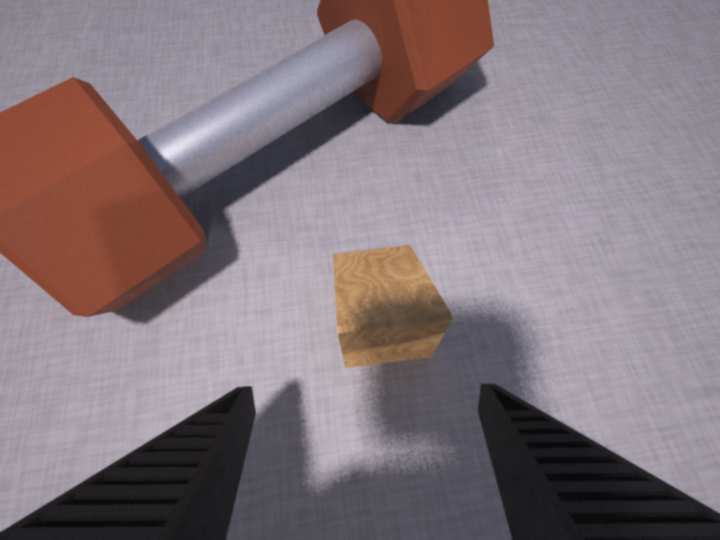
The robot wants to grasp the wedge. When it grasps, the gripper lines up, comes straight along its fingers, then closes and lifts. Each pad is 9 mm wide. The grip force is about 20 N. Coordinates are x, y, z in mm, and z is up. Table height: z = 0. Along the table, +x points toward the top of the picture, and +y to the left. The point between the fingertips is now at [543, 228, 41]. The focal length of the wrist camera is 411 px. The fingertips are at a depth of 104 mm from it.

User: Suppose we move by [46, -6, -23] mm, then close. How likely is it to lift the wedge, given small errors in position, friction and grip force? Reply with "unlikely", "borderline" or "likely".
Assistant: likely

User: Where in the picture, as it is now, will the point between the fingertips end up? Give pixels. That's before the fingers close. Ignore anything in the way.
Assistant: [382, 272]

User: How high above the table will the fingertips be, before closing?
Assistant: 18 mm

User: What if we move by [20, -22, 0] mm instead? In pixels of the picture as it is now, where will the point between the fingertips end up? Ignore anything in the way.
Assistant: [446, 323]

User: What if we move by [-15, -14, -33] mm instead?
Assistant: [411, 467]

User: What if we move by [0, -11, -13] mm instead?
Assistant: [404, 405]

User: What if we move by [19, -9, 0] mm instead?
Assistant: [399, 327]

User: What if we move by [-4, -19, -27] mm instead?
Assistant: [427, 425]

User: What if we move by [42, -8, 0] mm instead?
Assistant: [390, 251]
